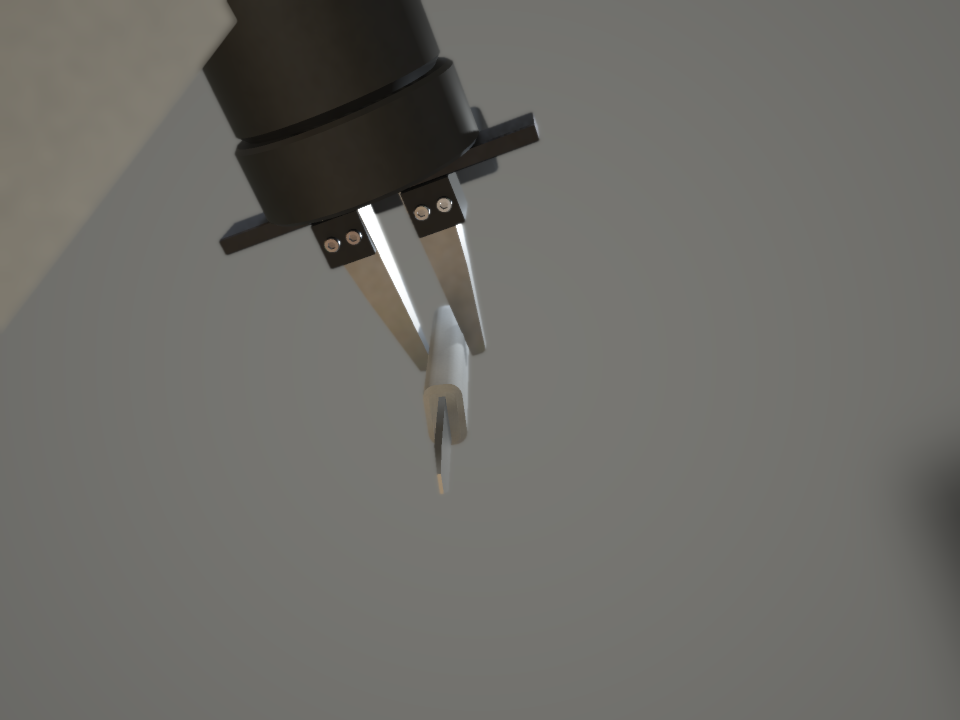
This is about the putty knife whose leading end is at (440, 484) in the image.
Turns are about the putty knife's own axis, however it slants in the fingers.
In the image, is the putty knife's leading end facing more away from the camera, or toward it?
Toward
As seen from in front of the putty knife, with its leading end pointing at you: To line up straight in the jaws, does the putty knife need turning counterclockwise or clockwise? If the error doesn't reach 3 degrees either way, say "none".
Counterclockwise
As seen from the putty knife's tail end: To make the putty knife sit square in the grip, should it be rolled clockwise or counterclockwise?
Clockwise
